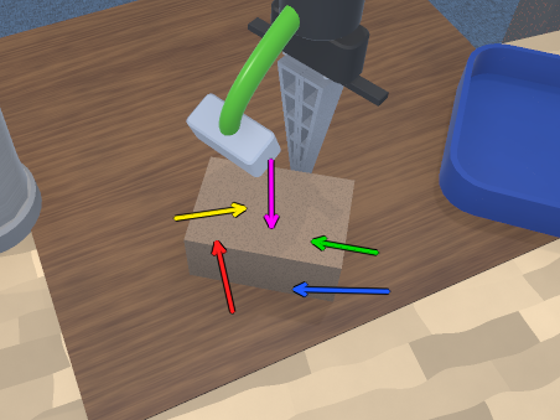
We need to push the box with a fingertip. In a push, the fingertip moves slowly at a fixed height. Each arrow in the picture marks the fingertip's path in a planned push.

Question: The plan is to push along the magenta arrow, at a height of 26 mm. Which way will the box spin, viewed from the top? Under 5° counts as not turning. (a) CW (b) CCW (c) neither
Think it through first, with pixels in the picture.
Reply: The push goes from (271, 160) to (271, 226).
In the picture, it goes mostly down.
The center of mass is at (271, 228).
The push's line passes through the center of mass.
Pushing down, through the center of mass, slides it with almost no turn.
Answer: c
